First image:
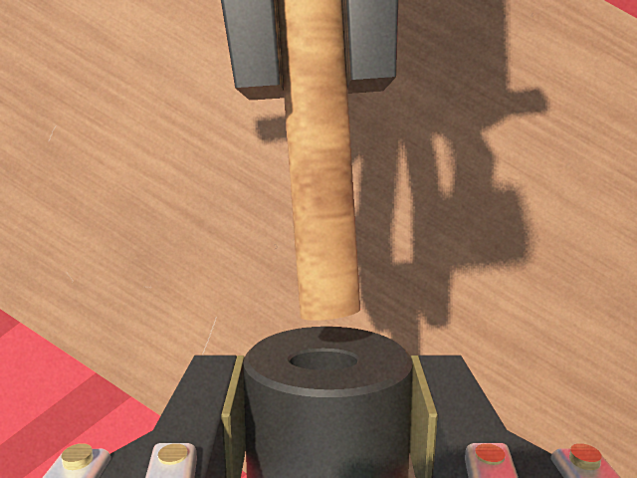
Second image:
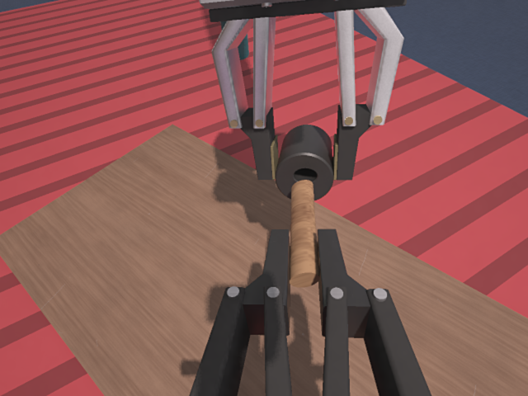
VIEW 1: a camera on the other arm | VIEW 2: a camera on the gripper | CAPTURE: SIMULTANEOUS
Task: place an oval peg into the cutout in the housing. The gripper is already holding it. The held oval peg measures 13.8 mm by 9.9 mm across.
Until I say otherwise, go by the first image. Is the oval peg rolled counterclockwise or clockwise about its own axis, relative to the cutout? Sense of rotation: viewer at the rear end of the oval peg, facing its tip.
Counterclockwise
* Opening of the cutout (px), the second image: [305, 176]
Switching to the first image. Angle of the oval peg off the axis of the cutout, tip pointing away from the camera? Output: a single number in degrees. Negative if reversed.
-4
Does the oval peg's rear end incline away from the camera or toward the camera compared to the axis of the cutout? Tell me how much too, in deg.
Away, 4 degrees
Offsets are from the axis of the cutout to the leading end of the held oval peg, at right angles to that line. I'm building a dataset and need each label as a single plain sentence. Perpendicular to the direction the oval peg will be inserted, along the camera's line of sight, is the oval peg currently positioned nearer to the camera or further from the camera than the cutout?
It is positioned further from the camera.
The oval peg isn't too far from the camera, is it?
Yes, it is.
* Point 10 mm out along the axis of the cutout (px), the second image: [304, 185]
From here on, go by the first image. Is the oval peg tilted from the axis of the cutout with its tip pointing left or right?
Right
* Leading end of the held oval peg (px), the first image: [330, 312]
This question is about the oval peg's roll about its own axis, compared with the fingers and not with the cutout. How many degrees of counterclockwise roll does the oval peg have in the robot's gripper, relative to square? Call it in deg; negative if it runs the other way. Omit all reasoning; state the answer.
28
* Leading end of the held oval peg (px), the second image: [302, 187]
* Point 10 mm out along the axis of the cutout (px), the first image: [323, 314]
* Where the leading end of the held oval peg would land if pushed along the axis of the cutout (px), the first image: [330, 355]
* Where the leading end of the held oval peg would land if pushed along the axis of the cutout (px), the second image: [302, 178]
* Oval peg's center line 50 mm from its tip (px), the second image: [303, 251]
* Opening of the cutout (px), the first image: [323, 358]
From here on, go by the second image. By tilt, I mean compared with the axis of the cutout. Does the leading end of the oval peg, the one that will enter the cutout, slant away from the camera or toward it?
toward
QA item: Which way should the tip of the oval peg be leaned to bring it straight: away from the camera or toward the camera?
The tip should be leaned 4° away from the camera.
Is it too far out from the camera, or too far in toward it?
Too far out from the camera, 2.1 mm.
